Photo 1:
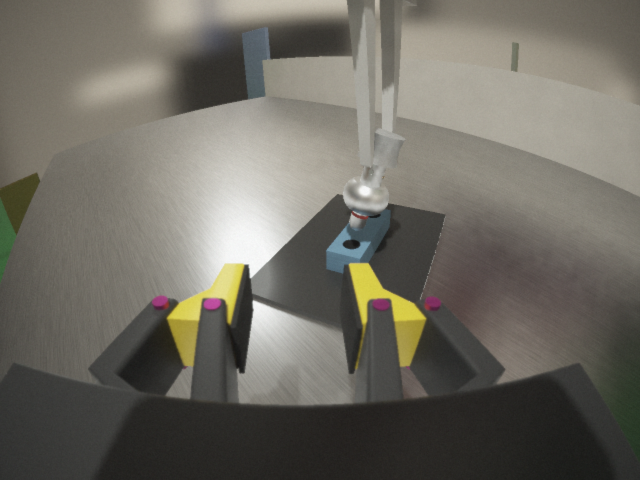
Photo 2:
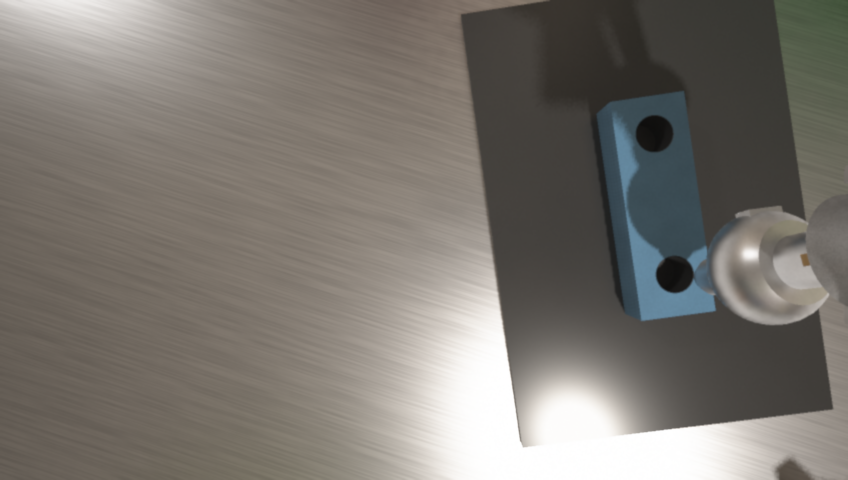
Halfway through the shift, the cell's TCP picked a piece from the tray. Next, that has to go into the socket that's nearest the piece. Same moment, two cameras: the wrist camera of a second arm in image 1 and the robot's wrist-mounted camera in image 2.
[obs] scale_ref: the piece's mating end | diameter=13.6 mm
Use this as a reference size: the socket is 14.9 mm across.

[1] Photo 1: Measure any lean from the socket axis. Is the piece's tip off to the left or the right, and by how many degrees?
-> The left, 15°

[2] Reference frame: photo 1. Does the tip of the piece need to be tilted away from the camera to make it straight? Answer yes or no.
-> yes

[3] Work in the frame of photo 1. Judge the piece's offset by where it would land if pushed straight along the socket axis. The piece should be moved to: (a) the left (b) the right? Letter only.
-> a

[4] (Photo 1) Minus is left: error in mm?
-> 3.2 mm

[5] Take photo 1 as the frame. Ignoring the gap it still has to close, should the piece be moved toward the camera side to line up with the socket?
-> No

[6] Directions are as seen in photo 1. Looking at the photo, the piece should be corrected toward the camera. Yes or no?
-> No
